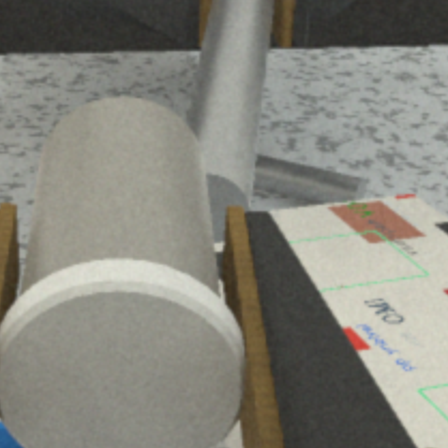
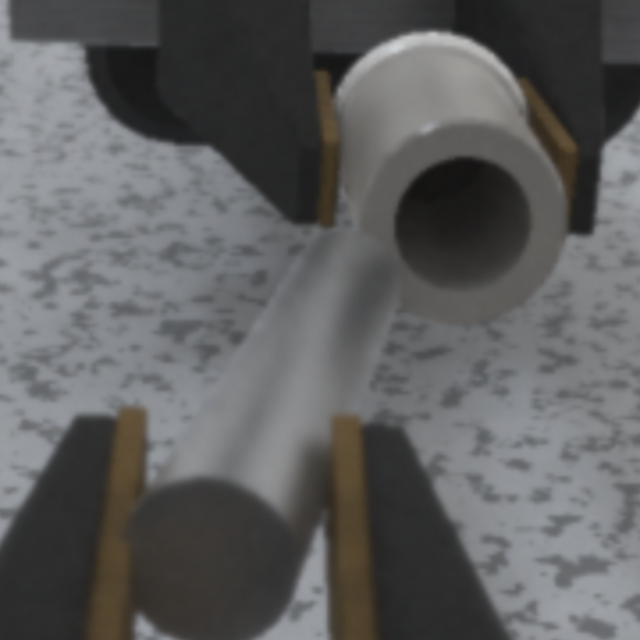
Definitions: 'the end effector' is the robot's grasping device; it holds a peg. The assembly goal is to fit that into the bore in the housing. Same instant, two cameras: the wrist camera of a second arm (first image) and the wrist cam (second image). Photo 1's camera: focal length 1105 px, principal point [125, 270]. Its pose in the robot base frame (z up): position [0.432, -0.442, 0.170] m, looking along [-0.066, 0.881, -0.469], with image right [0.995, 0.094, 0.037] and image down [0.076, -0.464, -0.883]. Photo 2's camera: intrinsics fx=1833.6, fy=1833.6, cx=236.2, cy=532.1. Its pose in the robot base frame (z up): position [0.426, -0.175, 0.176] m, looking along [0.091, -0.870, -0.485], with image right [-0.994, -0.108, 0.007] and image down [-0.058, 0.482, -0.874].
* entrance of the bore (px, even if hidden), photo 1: [122, 170]
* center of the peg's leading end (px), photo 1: [207, 209]
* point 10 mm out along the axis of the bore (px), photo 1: [122, 130]
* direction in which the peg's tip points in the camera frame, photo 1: [-0.15, 0.59, -0.79]
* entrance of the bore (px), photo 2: [462, 225]
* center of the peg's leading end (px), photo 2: [346, 284]
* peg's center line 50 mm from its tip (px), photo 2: [262, 454]
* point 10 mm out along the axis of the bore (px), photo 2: [474, 255]
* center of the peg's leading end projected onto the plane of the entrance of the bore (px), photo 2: [345, 281]
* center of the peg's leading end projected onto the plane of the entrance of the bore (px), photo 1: [207, 213]
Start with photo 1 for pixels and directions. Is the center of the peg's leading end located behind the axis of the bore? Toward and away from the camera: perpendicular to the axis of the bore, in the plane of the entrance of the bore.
yes
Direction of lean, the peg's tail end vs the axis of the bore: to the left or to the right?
right
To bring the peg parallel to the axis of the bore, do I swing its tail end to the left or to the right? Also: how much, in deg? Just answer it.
left, 9°
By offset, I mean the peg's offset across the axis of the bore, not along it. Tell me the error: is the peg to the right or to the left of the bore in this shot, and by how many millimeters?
To the right, 9 millimeters
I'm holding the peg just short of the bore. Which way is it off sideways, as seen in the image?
Right.
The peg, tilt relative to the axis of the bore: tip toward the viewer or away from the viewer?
away
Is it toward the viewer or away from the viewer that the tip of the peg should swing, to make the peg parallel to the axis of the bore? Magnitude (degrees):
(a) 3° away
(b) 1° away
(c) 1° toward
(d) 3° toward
d
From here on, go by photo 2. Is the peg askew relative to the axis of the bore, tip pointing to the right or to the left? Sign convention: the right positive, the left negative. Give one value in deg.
+7
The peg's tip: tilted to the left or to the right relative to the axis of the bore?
right
